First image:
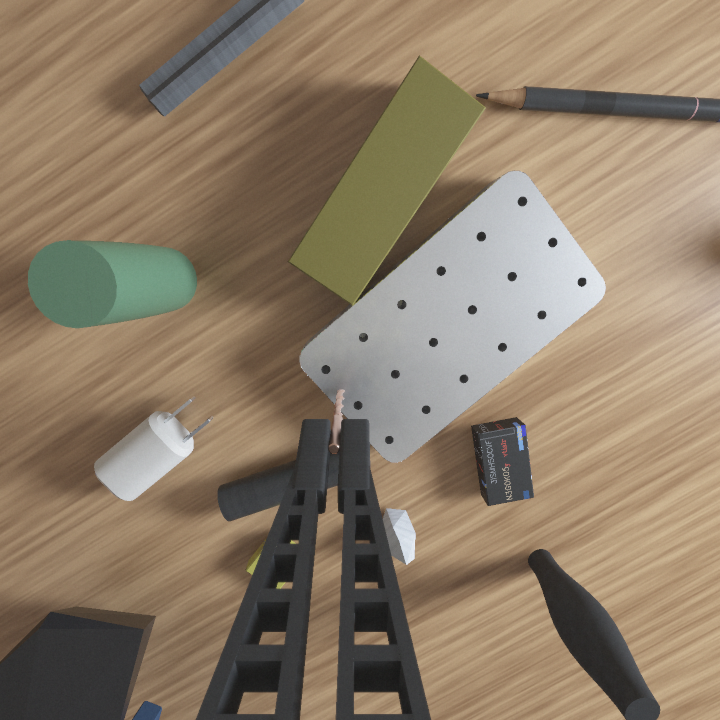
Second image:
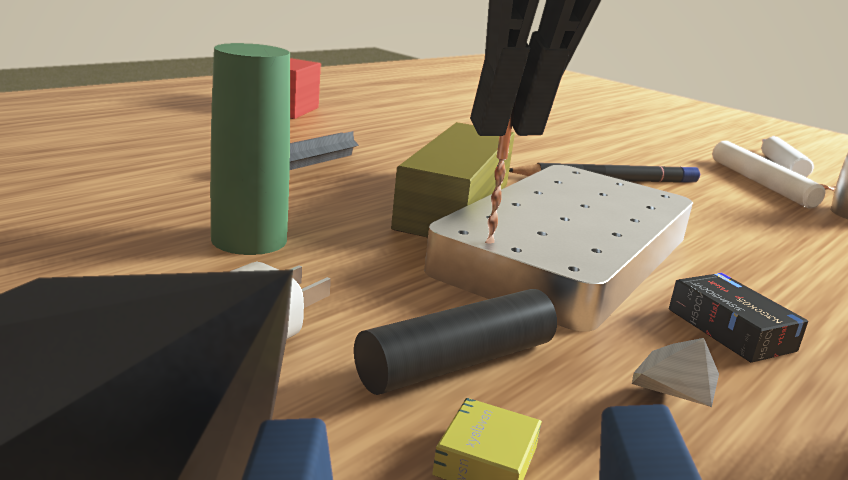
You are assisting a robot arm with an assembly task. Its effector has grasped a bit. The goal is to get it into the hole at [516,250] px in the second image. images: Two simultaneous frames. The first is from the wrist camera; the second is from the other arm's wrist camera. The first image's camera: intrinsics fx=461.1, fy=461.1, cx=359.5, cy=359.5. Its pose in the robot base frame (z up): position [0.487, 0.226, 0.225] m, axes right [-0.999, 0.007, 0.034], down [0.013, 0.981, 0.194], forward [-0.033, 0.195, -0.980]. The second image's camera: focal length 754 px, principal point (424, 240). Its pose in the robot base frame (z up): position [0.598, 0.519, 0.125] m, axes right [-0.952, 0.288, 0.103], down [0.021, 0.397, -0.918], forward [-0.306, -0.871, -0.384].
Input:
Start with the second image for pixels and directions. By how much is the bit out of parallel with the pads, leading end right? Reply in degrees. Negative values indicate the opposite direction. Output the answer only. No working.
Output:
0
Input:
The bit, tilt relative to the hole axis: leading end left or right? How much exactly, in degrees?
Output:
0 deg
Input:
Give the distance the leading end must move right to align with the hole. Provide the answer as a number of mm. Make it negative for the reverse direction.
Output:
10.1
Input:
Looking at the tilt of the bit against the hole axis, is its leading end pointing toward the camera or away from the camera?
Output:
away
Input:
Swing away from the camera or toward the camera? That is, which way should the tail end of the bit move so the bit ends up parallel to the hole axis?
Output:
away
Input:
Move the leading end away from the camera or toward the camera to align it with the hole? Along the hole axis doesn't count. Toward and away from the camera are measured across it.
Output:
toward
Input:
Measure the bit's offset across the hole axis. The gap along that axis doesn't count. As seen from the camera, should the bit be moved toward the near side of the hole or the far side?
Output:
near
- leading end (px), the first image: (340, 391)
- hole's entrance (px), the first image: (358, 405)
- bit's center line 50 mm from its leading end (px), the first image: (335, 436)
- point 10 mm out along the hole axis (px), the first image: (358, 412)
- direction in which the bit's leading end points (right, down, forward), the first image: [0.00, -0.26, 0.97]
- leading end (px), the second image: (489, 242)
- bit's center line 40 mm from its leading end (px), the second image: (504, 140)
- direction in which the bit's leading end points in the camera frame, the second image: [-0.09, 0.89, 0.45]
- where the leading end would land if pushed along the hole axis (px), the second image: (489, 242)
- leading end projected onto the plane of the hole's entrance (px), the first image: (340, 391)
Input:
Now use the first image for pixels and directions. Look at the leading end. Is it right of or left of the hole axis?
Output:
left
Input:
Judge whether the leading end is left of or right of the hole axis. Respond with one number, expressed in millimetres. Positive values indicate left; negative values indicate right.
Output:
7.6
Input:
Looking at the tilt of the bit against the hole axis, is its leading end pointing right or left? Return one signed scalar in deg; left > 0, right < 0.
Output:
-2
